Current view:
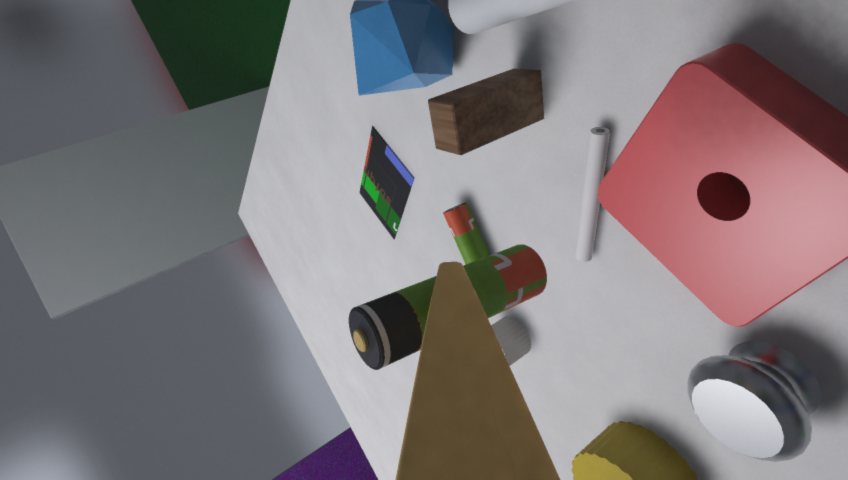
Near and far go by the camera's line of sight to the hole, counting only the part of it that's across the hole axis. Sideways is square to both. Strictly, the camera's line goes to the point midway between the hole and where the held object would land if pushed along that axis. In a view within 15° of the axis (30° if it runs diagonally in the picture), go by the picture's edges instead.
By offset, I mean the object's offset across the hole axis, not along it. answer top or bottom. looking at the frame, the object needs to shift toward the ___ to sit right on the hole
bottom
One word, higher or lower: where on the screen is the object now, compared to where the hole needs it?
higher
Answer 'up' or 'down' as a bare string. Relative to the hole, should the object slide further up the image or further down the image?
down
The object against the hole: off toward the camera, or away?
away
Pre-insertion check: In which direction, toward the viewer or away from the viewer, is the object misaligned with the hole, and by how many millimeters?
Away from the viewer, 17.2 mm
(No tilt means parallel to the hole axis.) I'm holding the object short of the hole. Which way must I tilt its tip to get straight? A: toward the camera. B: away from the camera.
A
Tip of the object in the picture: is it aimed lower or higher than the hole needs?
lower
